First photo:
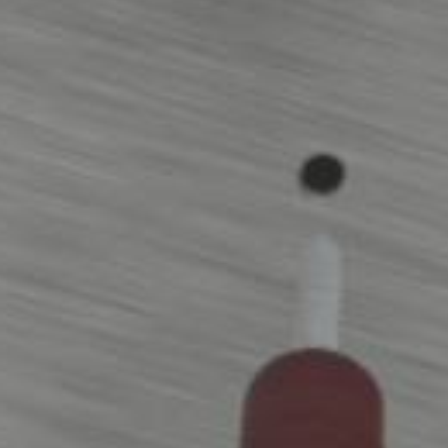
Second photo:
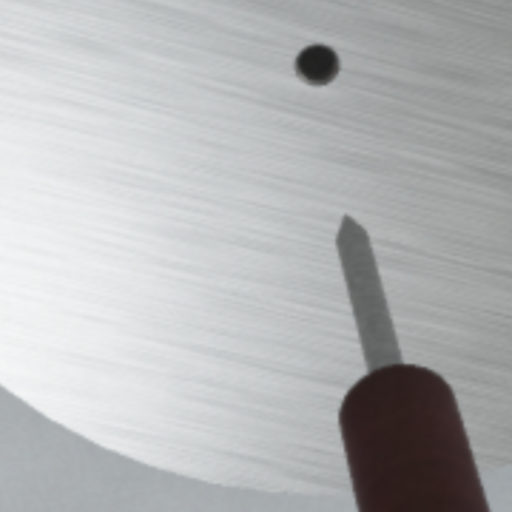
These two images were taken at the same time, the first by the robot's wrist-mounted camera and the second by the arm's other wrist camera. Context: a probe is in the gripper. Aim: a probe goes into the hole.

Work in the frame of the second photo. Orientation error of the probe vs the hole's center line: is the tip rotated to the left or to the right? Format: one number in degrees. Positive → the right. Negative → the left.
-4
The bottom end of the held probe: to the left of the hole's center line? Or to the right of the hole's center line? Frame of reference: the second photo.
right
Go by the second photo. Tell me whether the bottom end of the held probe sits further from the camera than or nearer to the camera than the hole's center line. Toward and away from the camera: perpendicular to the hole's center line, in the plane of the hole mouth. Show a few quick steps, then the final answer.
The second photo: tip at [346, 216], hole at [317, 65]
The first photo: tip at [321, 235], hole at [323, 177]
Let g be the gap along the axis, d the offset away from the second photo's camera, and s the offset to the right in the second photo
s ≈ 1.5 mm
In the second photo it looks 15.1 mm out along the axis: 0.42 g + 0.91 d - 0.01 s = 15.1
In the first photo it looks 5.0 mm out along the axis: 0.33 g - 0.94 d - 0.1 s = 5.0
Solving: g = 27.2 mm, d = 4.1 mm
=> further
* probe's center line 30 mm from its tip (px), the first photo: [315, 376]
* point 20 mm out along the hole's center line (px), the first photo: [335, 248]
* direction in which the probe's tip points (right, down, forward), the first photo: [0.11, -0.44, 0.89]
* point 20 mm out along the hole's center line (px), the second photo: [325, 148]
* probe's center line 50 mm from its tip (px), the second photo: [421, 505]
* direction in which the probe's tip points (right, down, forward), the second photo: [-0.10, -0.61, 0.79]
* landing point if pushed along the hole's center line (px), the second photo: [333, 96]
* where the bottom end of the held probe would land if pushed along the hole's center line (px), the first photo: [305, 139]
